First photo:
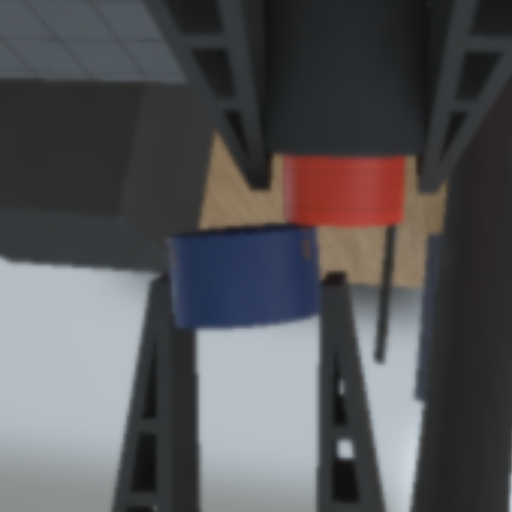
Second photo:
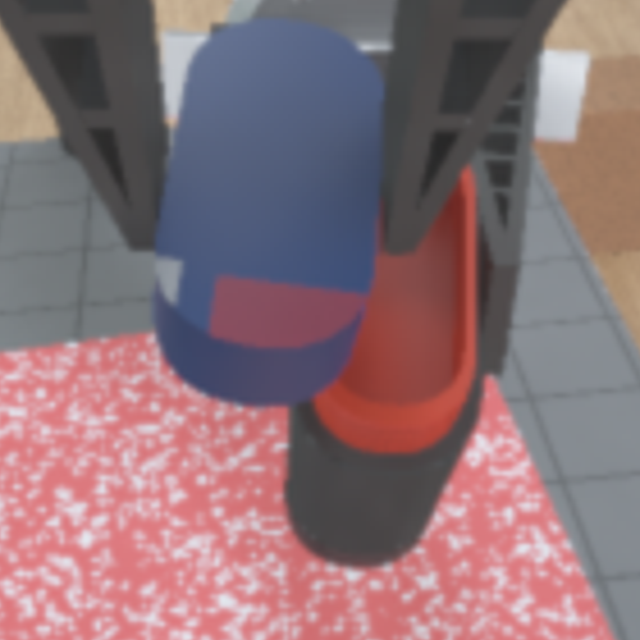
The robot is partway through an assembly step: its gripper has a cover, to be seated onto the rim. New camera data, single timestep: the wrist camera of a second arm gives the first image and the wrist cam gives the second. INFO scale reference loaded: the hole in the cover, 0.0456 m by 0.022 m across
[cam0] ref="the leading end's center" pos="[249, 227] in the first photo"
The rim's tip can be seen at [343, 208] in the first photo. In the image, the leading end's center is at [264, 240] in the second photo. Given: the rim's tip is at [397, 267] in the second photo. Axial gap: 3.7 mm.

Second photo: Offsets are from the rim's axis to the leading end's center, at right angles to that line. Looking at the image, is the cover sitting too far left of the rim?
Yes
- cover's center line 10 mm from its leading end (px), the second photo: [272, 192]
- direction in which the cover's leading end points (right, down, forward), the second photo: [-0.09, 0.50, 0.86]
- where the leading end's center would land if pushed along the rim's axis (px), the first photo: [249, 207]

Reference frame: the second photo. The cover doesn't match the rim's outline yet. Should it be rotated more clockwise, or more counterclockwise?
It should be rotated more counterclockwise.
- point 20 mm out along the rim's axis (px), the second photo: [415, 186]

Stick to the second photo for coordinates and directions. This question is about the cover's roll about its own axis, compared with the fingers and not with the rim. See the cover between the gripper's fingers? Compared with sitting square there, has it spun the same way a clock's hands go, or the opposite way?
It has spun the same way as a clock's hands, by 5°.

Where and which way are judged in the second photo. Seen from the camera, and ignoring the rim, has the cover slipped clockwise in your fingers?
Yes
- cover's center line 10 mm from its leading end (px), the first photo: [253, 281]
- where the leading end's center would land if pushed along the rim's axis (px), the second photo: [265, 254]

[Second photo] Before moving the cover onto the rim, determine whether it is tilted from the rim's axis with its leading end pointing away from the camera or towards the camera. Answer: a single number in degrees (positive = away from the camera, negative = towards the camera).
-7

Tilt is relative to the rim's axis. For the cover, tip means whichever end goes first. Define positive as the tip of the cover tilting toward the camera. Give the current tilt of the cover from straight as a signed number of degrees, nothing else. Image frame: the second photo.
7
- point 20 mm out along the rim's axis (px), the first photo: [342, 313]

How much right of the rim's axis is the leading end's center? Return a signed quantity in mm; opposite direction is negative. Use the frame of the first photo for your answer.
-17.3

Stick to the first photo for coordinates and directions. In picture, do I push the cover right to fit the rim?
Yes
